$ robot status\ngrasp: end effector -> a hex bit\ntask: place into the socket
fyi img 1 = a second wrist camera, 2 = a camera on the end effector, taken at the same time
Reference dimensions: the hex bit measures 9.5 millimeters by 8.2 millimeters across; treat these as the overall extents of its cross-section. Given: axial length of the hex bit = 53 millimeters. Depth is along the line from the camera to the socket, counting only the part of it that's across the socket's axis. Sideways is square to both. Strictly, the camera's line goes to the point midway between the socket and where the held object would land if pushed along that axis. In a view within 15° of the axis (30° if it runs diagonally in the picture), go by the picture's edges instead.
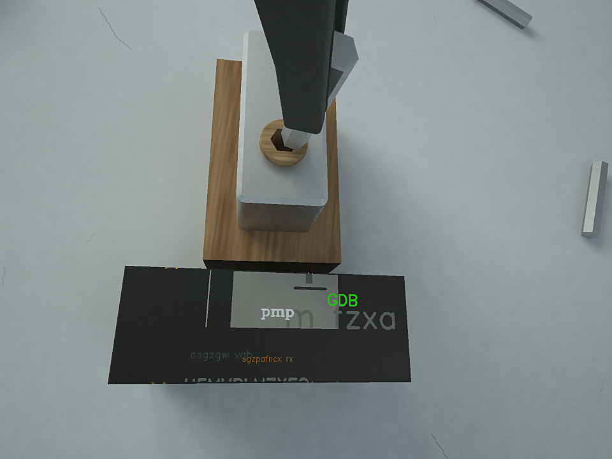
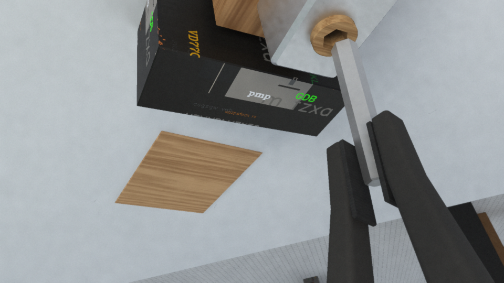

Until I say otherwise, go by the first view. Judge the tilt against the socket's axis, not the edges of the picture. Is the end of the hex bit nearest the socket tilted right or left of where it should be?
left

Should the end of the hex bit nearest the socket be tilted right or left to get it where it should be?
right

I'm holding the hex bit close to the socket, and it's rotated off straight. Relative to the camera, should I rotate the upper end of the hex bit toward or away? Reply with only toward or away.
away

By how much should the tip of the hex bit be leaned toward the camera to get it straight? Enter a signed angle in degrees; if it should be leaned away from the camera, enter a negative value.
9°

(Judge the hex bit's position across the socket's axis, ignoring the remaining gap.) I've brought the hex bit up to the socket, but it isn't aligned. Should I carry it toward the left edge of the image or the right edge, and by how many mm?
The left edge, 3.0 mm

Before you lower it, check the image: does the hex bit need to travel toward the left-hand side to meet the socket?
Yes

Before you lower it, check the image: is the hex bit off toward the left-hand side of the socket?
No

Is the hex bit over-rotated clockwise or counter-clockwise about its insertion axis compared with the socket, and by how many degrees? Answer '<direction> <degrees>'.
clockwise 14
